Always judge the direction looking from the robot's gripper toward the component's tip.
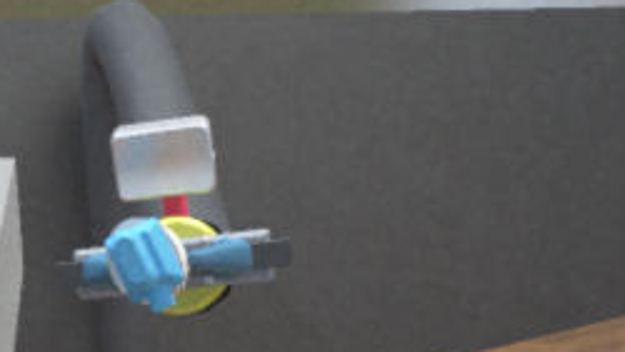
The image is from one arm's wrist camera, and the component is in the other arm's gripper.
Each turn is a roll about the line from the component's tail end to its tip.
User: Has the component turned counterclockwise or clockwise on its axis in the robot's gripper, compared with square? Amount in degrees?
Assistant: Clockwise, 19°
